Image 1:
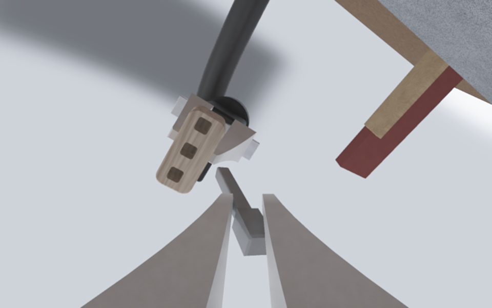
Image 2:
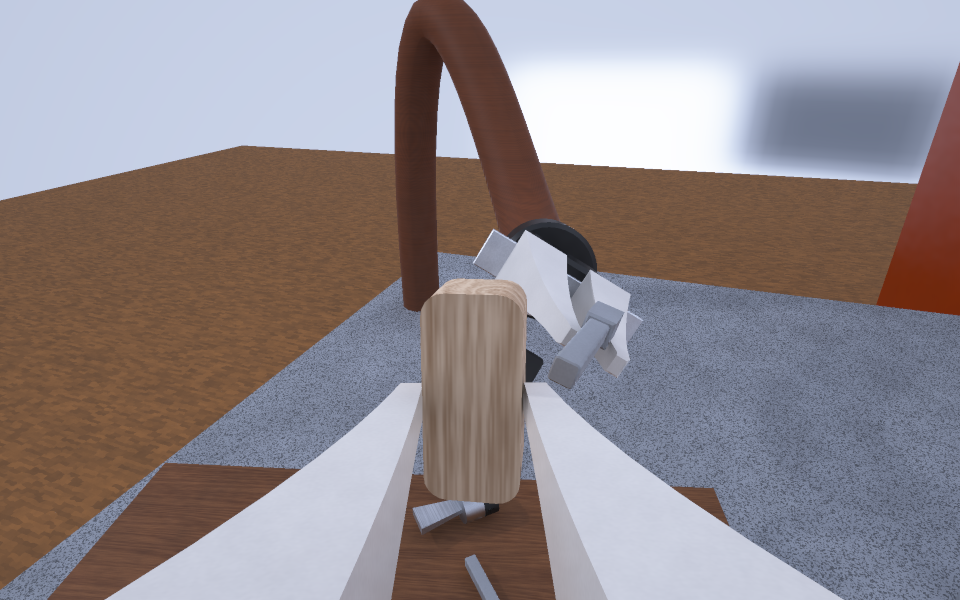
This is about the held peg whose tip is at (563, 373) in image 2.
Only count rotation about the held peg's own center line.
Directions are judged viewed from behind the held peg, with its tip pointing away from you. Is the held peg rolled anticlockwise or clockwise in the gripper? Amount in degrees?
14 degrees clockwise
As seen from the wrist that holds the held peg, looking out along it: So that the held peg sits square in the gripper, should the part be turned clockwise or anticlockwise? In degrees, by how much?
14 degrees anticlockwise
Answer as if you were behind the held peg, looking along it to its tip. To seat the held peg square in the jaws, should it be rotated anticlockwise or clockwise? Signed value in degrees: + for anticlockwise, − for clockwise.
+14
